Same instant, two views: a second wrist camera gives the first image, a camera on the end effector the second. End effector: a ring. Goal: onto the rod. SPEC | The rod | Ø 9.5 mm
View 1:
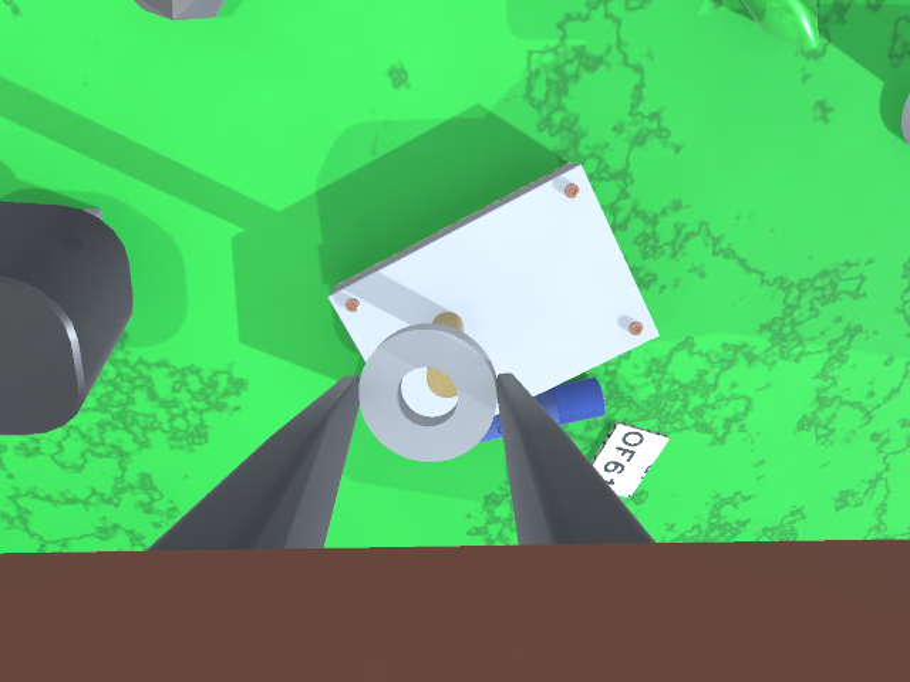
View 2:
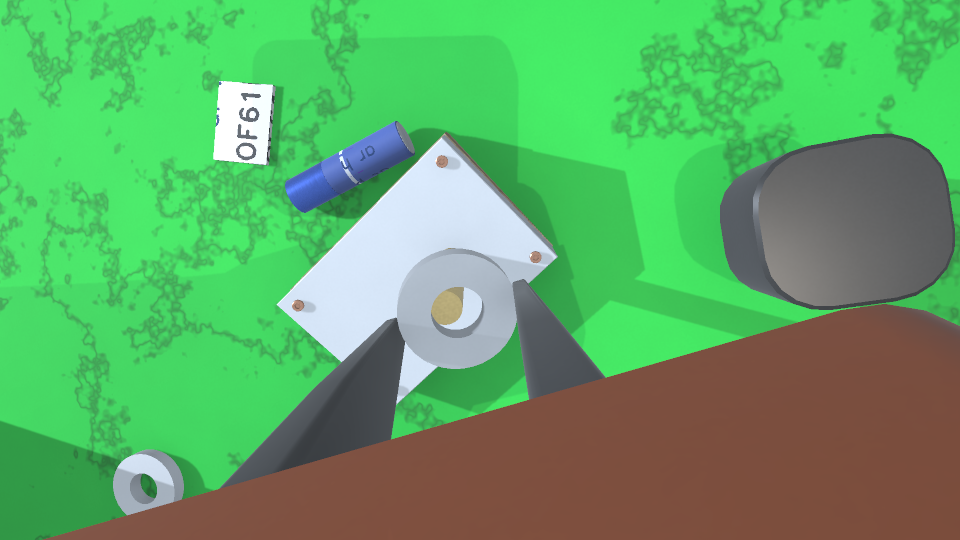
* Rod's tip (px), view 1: (447, 378)
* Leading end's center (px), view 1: (430, 388)
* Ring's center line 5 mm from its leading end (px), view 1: (427, 395)
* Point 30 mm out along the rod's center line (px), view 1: (446, 427)
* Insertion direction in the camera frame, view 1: [-0.01, -0.26, 0.97]
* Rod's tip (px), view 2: (444, 308)
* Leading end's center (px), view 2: (456, 305)
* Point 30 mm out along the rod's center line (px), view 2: (438, 353)
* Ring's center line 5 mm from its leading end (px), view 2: (457, 311)
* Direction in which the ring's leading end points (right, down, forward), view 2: [-0.12, -0.25, 0.96]
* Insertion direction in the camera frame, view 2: [-0.01, -0.27, 0.96]
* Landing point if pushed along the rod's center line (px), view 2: (456, 300)
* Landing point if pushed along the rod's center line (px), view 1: (431, 383)
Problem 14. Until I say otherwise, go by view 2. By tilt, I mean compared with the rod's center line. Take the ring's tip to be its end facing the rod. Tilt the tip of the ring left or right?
Right
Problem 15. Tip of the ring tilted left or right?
Left
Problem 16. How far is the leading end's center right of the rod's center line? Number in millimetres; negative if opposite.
3
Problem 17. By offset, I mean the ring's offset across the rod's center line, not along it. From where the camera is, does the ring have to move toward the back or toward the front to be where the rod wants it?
back
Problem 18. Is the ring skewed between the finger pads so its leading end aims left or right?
Left
